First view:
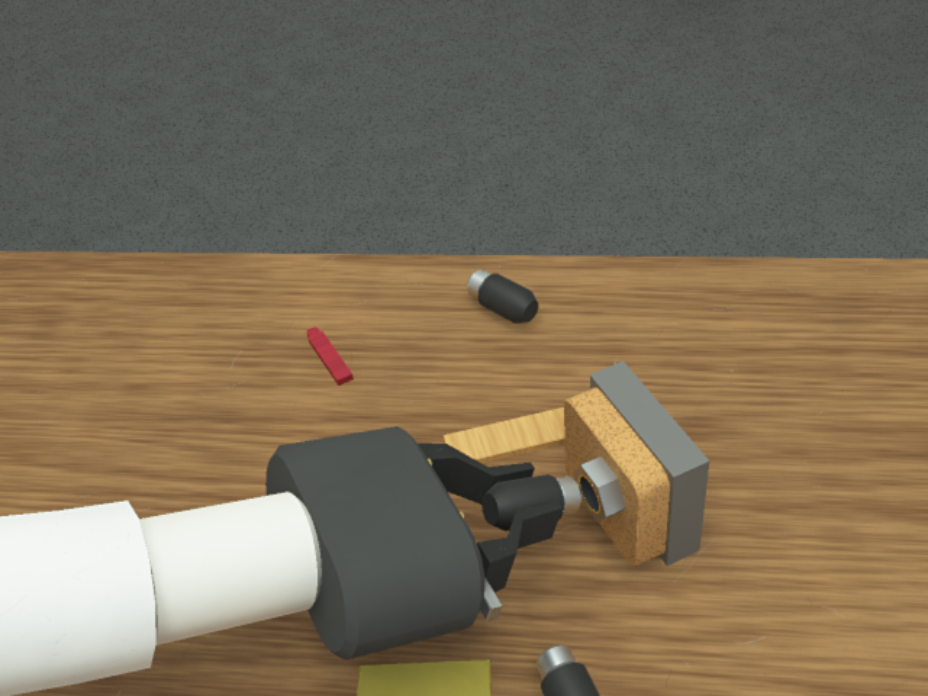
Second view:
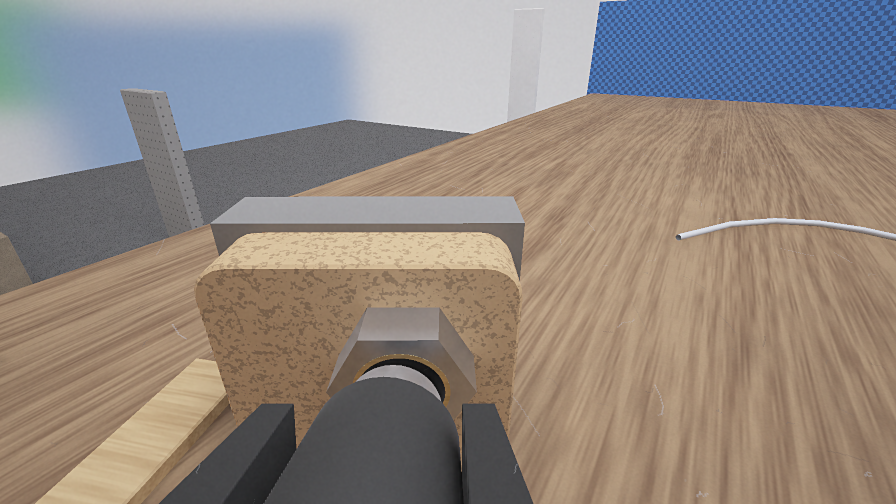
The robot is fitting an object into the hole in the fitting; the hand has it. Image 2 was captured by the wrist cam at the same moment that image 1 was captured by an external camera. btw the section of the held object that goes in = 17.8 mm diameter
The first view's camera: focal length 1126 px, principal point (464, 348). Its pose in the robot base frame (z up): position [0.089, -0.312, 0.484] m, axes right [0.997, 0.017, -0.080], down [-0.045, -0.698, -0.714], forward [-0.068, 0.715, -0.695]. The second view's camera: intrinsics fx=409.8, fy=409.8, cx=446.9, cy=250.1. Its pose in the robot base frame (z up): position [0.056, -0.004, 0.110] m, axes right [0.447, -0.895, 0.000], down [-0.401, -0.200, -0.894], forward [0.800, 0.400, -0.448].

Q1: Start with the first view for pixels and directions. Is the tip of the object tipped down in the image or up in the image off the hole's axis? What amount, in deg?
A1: Down, 11°

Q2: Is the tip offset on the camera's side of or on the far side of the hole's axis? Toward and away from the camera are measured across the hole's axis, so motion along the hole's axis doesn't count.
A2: Camera's side

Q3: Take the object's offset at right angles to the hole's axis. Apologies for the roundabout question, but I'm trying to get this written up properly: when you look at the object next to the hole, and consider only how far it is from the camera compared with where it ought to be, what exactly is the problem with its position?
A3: It's too close to the camera

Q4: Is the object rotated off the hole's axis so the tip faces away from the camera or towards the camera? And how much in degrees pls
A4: Away, 18°

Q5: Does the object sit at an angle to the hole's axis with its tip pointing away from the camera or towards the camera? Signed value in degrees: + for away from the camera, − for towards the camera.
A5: 18

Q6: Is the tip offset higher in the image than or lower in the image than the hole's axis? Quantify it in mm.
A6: Higher, 3 mm

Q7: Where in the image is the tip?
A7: (574, 493)

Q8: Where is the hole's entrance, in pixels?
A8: (589, 494)

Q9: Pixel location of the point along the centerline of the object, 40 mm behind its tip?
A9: (504, 506)

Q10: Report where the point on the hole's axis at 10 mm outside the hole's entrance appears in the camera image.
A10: (571, 502)

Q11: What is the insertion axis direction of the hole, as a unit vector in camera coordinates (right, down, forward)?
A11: [0.90, -0.35, 0.26]

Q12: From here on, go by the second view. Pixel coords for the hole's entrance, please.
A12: (401, 392)

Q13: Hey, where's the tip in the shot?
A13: (395, 405)

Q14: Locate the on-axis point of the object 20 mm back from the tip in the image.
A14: (378, 474)

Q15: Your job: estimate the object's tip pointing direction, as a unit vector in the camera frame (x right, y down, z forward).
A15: [-0.01, -0.10, 0.99]

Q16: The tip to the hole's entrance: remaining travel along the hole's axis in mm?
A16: 8 mm

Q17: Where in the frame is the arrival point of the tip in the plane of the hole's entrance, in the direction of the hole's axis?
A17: (399, 373)

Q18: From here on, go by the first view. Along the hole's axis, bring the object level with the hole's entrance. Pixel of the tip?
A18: (589, 487)

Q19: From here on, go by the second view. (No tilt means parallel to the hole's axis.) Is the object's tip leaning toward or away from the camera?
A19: It's leaning away from the camera.

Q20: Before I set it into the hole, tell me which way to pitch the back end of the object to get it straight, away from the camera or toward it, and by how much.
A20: Away from the camera by 21°
